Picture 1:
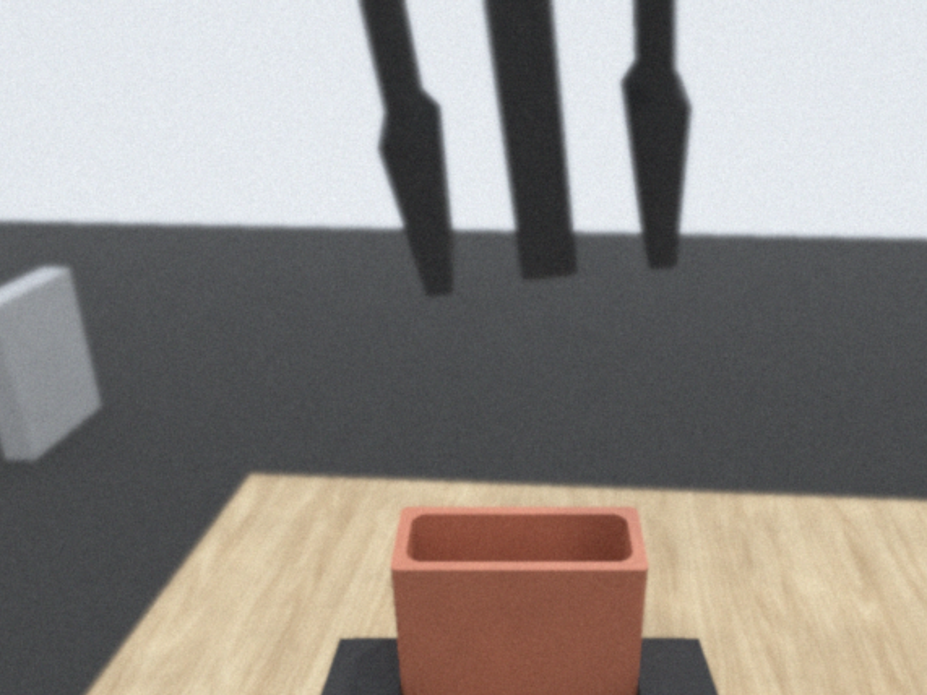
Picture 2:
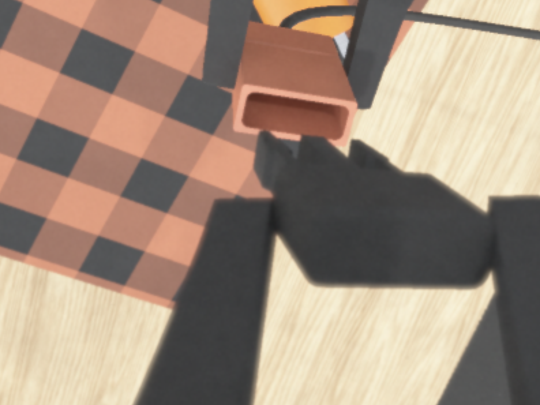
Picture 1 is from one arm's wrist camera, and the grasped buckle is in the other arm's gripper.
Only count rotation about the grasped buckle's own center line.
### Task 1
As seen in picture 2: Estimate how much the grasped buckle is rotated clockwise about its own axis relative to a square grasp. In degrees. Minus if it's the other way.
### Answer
11
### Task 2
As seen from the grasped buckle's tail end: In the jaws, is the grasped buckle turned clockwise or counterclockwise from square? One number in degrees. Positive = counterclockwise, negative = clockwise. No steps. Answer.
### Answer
-11
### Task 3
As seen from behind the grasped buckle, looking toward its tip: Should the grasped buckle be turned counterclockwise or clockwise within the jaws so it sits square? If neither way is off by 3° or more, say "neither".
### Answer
Counterclockwise
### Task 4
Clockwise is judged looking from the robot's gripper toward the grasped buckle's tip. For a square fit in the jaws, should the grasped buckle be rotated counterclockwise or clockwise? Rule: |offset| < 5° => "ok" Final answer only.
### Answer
Counterclockwise
